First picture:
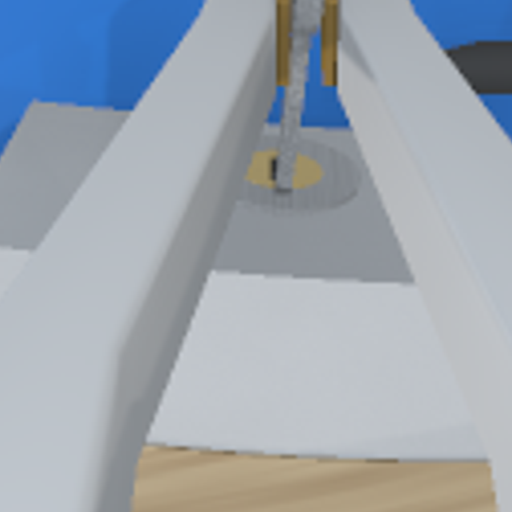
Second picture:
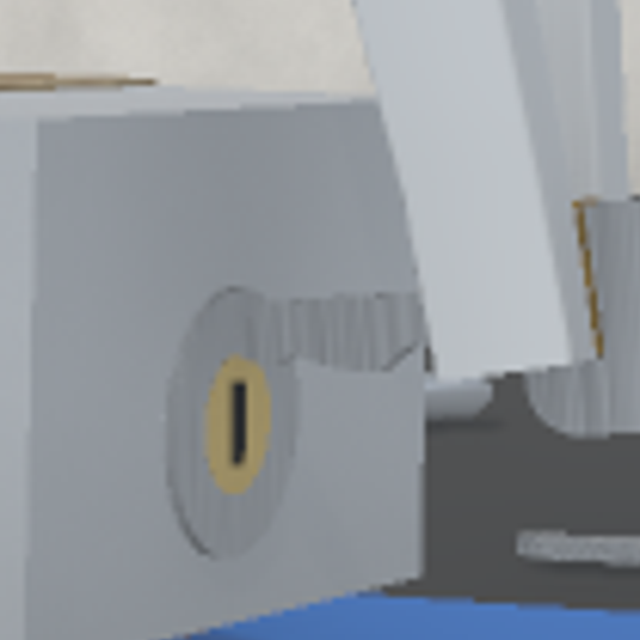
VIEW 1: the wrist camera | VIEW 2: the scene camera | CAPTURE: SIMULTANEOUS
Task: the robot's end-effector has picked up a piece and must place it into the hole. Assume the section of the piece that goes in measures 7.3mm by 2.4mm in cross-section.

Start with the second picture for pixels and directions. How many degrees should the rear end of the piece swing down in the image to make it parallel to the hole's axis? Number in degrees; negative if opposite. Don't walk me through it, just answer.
6.9
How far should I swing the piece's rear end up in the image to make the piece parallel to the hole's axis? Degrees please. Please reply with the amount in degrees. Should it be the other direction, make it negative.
-6.9
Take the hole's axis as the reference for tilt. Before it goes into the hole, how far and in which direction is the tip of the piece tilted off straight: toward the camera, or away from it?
1.6° away from the camera
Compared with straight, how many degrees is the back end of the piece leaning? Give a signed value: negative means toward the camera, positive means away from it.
-1.6°
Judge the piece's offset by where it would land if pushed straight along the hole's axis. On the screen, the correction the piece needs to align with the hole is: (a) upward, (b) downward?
(b) downward
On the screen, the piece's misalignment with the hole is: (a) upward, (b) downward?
(a) upward
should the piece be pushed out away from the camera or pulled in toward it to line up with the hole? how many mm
pushed out away from the camera, 1.0 mm
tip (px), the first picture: [281, 190]
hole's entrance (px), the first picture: [280, 169]
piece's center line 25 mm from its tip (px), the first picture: [300, 41]
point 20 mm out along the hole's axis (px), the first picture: [291, 48]
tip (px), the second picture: [241, 343]
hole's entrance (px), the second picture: [237, 423]
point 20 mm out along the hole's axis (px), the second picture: [434, 437]
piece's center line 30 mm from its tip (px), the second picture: [535, 322]
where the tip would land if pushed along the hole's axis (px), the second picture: [238, 343]
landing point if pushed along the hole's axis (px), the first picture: [281, 191]
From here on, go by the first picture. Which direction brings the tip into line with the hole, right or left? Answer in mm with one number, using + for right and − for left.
-0.6
